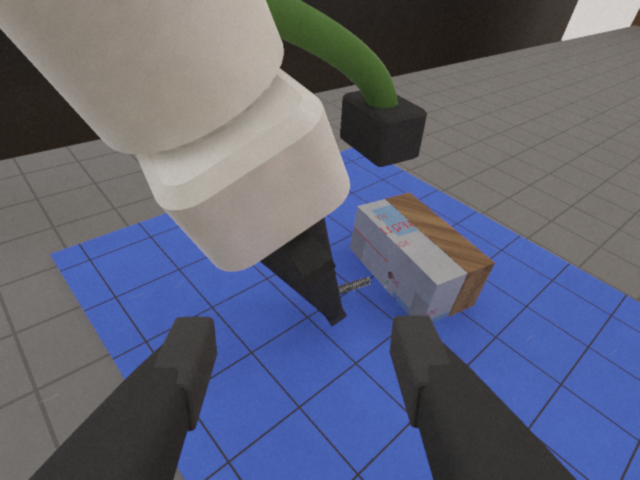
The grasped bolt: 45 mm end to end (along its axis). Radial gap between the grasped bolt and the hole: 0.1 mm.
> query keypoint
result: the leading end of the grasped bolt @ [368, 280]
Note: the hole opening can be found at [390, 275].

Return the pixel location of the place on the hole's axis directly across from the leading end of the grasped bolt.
[368, 283]
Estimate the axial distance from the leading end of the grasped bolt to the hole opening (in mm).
18.8
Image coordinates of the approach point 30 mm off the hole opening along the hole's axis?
[353, 288]
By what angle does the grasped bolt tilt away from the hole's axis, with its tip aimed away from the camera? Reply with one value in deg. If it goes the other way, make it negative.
+4
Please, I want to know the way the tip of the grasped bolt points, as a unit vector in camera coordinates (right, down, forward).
[0.85, -0.20, 0.49]
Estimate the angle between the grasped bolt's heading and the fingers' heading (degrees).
59
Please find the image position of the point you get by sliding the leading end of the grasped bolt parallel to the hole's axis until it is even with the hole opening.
[391, 272]
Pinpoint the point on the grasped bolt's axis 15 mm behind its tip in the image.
[349, 286]
